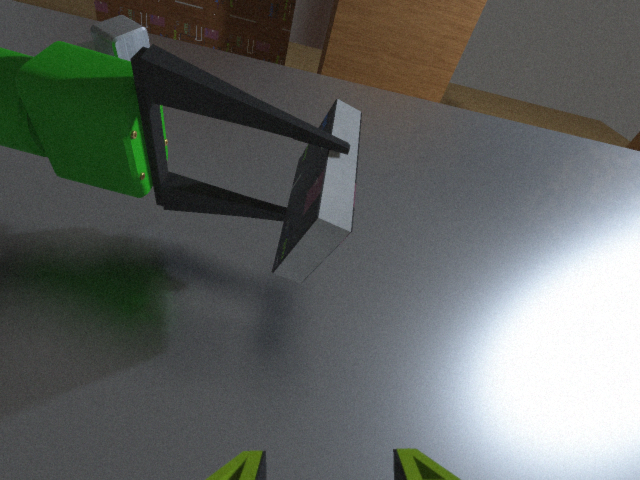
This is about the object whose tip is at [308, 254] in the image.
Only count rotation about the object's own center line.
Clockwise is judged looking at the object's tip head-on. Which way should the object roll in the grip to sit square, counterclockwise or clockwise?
counterclockwise

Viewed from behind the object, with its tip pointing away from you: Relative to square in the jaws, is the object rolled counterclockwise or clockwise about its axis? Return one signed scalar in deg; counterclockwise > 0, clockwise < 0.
14

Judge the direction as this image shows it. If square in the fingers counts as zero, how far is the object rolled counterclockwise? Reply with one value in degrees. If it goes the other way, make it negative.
-14

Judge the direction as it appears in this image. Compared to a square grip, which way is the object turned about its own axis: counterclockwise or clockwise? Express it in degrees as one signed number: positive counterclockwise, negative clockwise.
-14
